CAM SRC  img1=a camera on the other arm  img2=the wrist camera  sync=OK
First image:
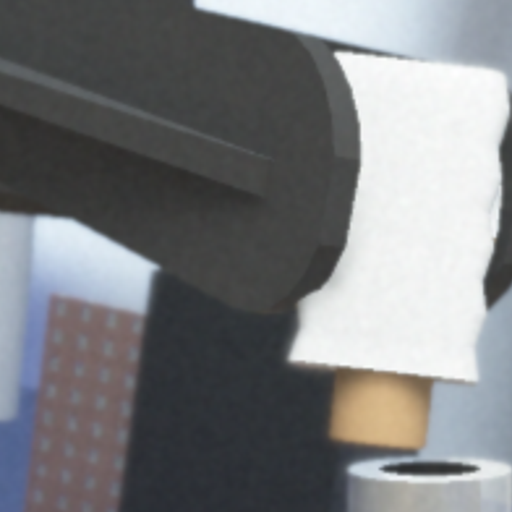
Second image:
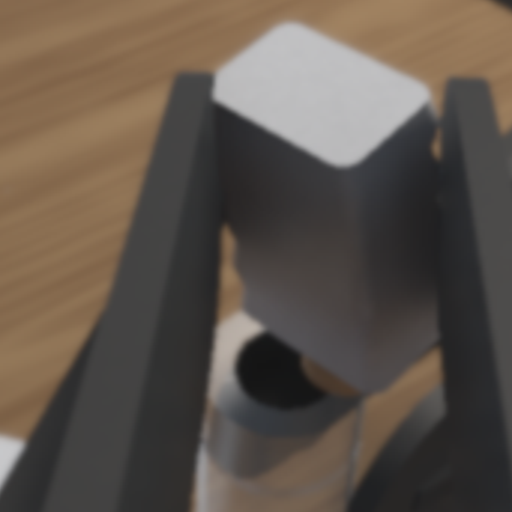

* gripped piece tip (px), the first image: (377, 444)
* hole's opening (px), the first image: (430, 468)
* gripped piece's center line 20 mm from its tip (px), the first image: (402, 211)
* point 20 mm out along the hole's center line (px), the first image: (429, 239)
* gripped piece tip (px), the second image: (351, 356)
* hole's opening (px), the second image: (285, 367)
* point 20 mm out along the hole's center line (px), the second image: (300, 205)
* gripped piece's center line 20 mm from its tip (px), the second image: (329, 195)
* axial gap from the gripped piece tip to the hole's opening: 2.6 mm
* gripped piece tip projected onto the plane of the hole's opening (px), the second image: (348, 375)
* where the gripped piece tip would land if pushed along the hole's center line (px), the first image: (377, 474)
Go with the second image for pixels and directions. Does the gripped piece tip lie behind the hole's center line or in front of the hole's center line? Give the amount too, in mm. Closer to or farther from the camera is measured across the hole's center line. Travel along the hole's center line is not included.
0.2 mm in front
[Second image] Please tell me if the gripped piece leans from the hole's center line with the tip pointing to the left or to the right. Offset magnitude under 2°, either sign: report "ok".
right
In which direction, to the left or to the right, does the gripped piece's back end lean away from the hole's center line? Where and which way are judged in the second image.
left
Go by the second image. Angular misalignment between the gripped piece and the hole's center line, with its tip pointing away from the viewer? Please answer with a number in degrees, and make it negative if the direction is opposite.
2
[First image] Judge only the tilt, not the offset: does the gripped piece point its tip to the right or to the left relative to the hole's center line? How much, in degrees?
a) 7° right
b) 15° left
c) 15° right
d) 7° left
d
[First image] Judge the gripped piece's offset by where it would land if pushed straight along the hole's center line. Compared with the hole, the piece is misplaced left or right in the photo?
Left
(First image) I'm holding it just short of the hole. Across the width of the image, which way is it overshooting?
To the left.
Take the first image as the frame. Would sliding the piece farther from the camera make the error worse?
No
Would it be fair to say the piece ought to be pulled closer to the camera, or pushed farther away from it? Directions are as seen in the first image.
pushed
